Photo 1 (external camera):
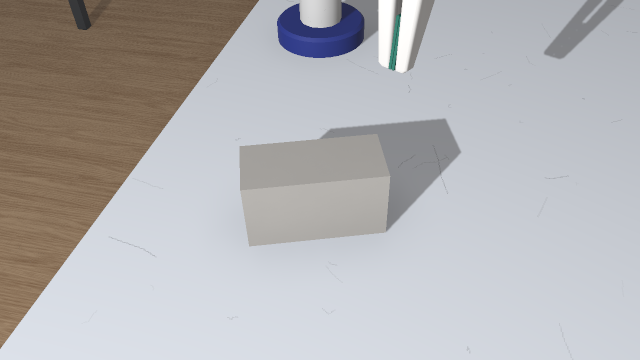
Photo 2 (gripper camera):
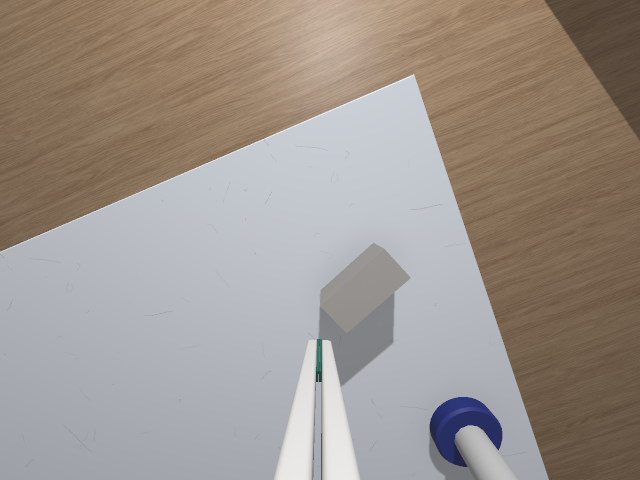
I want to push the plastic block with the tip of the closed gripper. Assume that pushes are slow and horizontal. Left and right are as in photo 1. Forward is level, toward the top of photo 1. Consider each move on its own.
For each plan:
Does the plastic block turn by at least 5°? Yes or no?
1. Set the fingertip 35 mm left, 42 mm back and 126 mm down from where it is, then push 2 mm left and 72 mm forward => Yes
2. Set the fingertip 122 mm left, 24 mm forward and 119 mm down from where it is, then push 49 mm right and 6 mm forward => Yes
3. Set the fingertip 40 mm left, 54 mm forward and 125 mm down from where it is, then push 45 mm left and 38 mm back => Yes
